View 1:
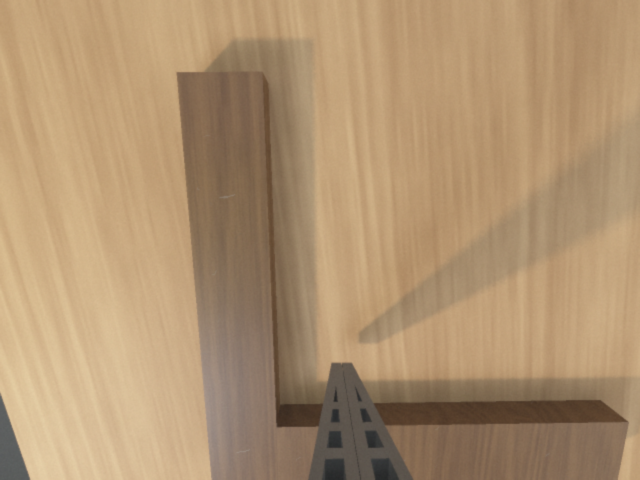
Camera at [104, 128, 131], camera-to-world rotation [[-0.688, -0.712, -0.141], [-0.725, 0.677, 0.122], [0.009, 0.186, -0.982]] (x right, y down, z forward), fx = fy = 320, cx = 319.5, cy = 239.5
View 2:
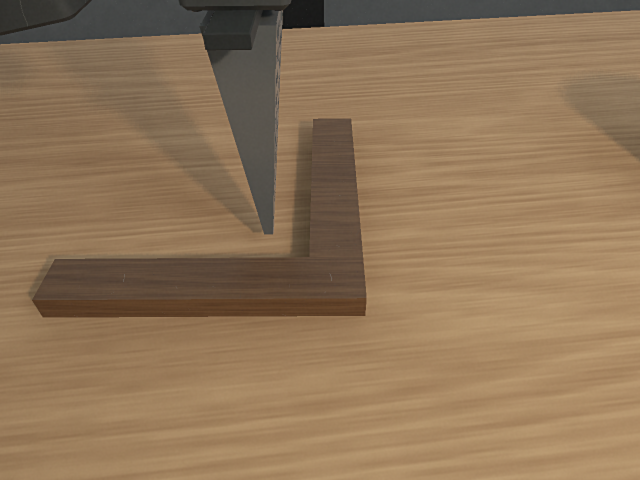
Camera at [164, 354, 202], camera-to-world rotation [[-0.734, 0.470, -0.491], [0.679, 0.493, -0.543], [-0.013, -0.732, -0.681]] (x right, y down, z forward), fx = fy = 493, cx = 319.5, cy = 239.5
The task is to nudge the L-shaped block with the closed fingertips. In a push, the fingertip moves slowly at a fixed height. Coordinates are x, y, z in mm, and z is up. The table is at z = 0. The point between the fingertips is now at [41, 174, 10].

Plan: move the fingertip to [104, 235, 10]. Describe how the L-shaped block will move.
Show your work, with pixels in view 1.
The push goes from [341, 368] to [129, 360].
In view 1, it goes mostly left.
The center of mass is at [340, 369].
The push's line passes through the center of mass.
Pushing left, through the center of mass, slides it with almost no turn.
Answer: It slides along with almost no turn.
